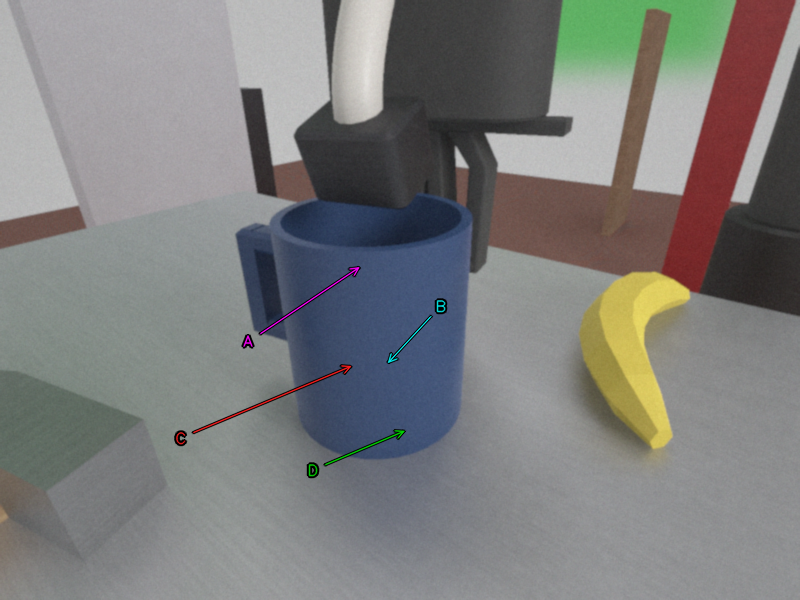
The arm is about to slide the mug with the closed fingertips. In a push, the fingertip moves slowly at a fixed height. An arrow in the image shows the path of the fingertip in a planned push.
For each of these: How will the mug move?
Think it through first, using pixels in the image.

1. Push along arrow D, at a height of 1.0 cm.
Center of mass: (363, 324)
Path: (325, 464) to (403, 431)
Looking along the push, its line passes 3.8 cm right of the center of mass.
Pushing on the right turns it counterclockwise.
Answer: It slides, and turns counterclockwise by about 20° (seen from above).
